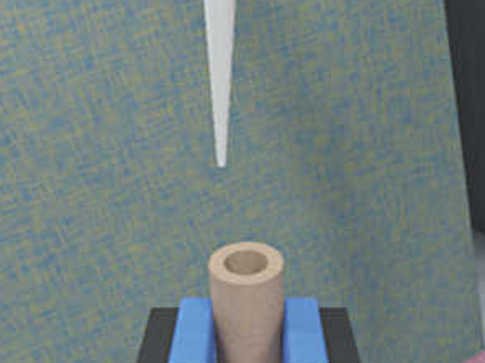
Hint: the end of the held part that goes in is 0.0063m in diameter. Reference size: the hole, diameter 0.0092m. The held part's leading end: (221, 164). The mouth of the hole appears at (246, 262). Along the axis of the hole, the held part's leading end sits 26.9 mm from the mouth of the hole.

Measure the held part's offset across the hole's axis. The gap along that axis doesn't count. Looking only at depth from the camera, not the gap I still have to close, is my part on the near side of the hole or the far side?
It's on the near side.
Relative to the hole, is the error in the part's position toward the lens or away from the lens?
Toward the lens
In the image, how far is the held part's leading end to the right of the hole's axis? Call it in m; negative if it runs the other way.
-0.0036
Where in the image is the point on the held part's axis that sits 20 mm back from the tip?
(220, 48)
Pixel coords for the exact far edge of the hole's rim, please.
(245, 249)
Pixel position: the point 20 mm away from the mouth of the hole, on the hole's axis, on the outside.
(242, 175)
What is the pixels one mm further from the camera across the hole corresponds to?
2.8
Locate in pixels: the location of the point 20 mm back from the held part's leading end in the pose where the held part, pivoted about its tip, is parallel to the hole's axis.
(214, 48)
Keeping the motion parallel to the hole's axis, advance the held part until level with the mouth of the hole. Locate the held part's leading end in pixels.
(229, 290)
